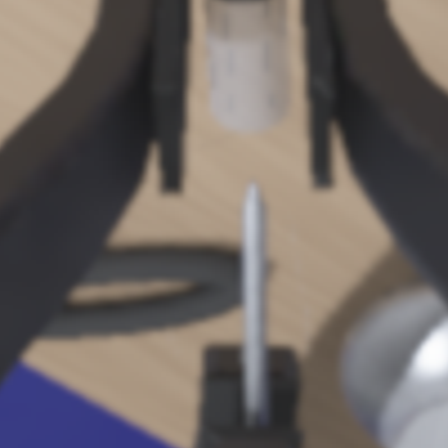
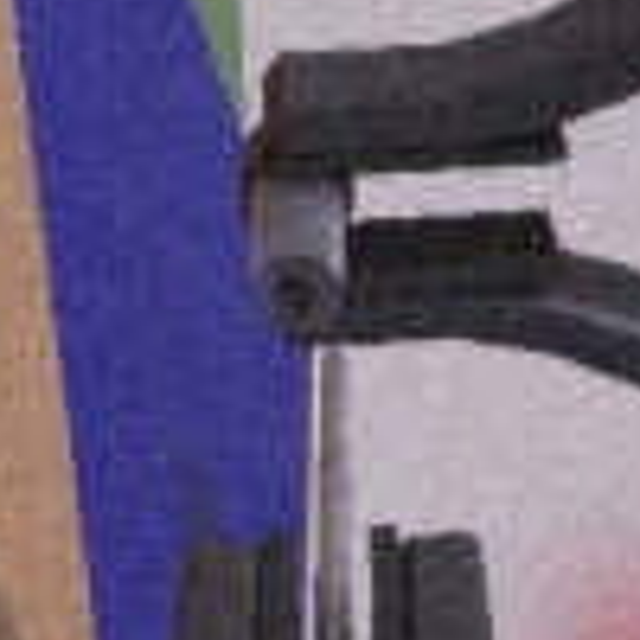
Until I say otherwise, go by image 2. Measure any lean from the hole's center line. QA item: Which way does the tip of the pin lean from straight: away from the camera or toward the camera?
The tip leans 2° away from the camera.

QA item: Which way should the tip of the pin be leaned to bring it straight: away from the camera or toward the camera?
The tip should be leaned 2° toward the camera.

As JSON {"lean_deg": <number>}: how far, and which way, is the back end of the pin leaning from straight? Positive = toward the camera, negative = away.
{"lean_deg": 2}

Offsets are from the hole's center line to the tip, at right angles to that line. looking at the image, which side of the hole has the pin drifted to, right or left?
right

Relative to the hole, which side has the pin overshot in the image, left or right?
Right
